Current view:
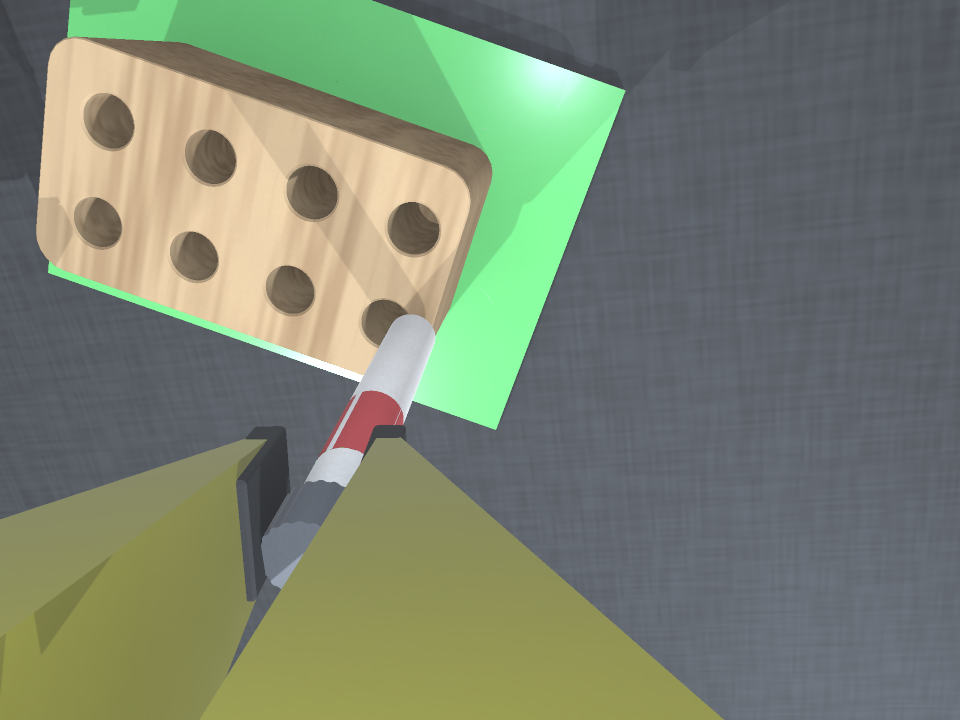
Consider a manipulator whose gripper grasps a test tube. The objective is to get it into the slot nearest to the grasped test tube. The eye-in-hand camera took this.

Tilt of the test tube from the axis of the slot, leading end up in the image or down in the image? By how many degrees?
Up, 3°
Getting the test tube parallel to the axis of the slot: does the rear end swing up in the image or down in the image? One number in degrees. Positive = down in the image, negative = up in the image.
-3
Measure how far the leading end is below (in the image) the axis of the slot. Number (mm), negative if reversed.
1.3
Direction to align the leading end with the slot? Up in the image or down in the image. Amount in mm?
Up, 1.3 mm
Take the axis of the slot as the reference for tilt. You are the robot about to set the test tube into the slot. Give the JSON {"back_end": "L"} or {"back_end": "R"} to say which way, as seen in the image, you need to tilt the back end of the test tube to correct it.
{"back_end": "L"}
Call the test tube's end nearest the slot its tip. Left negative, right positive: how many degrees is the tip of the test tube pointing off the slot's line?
-2°
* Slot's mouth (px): (385, 324)
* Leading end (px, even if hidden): (412, 334)
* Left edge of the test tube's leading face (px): (392, 334)
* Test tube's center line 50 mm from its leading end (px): (369, 427)
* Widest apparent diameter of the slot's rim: 51 px
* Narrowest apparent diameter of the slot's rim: 45 px
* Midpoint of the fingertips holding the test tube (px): (332, 476)
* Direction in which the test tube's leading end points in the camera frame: [0.10, -0.42, 0.90]
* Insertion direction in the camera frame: [0.12, -0.37, 0.92]
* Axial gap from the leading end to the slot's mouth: 3.8 mm
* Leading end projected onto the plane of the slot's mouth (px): (415, 329)
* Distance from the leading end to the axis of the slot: 8.6 mm
